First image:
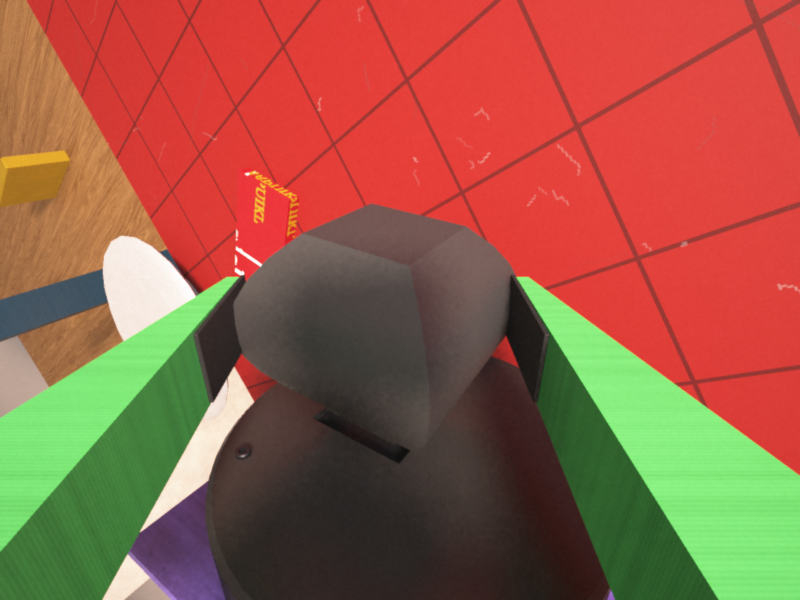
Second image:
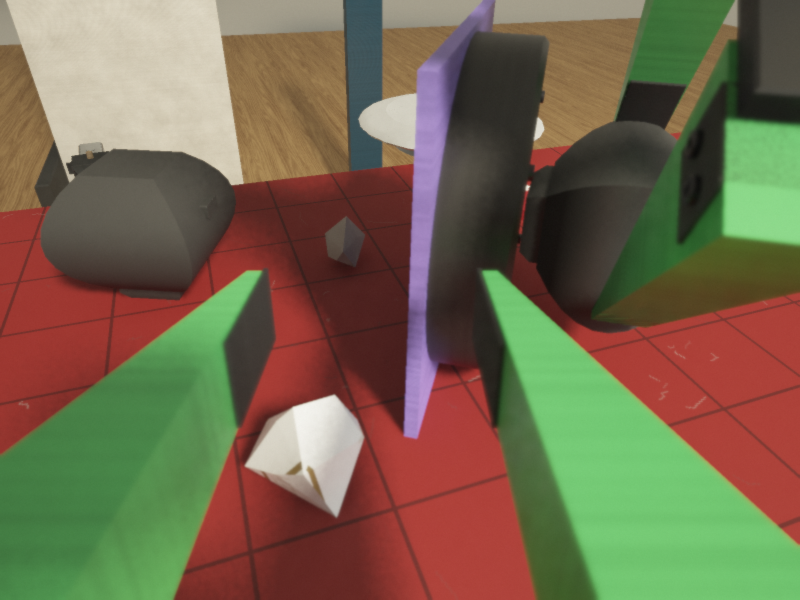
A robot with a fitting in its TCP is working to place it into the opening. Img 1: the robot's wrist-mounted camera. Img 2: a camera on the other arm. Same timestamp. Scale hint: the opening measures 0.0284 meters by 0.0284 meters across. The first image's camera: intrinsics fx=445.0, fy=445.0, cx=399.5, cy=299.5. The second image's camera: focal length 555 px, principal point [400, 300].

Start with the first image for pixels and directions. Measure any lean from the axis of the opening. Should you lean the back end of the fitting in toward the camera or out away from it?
away
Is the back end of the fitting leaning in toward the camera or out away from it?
toward
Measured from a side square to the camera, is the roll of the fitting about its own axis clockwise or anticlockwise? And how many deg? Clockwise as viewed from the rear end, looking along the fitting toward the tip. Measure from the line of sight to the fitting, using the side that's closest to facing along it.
33° clockwise
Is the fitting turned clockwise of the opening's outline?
No.
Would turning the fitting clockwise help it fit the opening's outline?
Yes.
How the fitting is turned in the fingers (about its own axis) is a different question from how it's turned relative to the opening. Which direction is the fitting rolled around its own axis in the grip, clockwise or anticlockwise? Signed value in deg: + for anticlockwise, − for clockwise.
-32
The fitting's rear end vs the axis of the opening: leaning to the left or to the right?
Right
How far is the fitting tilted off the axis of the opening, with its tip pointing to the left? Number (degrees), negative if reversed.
2
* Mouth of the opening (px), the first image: [385, 408]
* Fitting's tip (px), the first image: [382, 406]
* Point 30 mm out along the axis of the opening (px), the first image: [383, 320]
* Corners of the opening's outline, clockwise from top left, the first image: [317, 417], [376, 369], [450, 400], [398, 459]
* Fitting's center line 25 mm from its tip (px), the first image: [384, 336]
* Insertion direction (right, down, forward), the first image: [0.00, 0.89, 0.45]
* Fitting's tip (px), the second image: [526, 211]
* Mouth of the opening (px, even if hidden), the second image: [521, 214]
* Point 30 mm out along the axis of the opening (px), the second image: [609, 225]
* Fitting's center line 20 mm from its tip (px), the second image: [585, 219]
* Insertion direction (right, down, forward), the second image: [-0.97, -0.16, 0.19]
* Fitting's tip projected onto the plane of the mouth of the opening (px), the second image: [522, 211]
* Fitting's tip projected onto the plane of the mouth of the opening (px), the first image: [383, 410]
